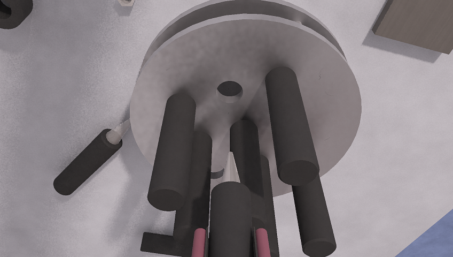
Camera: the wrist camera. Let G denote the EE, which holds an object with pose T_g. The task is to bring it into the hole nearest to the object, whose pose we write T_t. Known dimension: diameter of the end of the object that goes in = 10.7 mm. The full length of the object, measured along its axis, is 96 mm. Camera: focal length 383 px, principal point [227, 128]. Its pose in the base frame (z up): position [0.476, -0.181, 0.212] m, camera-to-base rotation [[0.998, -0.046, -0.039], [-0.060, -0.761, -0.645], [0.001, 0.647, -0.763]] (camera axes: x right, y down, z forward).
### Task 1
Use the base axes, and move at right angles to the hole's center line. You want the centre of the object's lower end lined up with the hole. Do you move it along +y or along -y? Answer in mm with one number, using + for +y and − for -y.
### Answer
6
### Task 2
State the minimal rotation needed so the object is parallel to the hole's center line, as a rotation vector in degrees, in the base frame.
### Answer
[0, 0, 0]
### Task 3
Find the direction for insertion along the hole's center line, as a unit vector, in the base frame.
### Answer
[0.00, 0.00, -1.00]
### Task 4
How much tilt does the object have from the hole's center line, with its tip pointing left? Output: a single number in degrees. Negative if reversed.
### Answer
-0.2
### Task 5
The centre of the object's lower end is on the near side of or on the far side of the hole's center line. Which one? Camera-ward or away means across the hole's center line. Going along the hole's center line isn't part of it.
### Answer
Far side
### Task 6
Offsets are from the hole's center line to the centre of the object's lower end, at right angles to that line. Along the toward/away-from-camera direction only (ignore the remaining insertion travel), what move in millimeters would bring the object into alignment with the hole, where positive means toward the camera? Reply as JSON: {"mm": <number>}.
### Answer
{"mm": 6}
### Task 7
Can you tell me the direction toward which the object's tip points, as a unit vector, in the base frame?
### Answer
[0.00, 0.00, -1.00]
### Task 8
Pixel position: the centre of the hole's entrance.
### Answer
[229, 92]
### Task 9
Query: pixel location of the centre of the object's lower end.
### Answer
[230, 153]
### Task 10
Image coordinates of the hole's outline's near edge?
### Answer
[229, 80]
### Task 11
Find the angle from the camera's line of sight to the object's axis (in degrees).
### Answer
43.9
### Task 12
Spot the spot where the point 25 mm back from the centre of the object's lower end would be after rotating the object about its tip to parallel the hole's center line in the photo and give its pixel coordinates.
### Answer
[230, 192]
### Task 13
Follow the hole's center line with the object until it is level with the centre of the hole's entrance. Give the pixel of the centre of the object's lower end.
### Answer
[230, 100]
